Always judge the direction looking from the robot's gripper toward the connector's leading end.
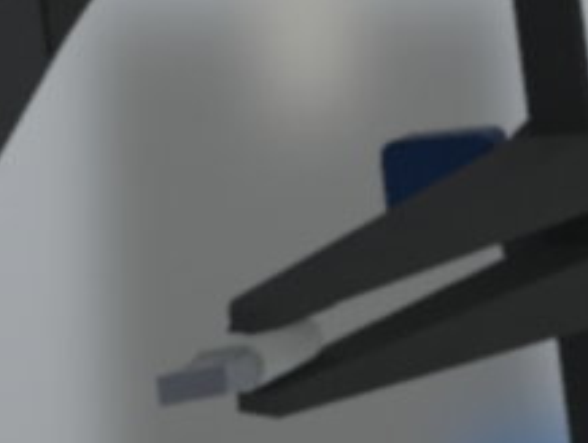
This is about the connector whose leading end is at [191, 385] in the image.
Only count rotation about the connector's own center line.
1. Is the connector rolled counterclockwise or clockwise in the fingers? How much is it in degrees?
7° clockwise
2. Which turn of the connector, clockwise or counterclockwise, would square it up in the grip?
Counterclockwise
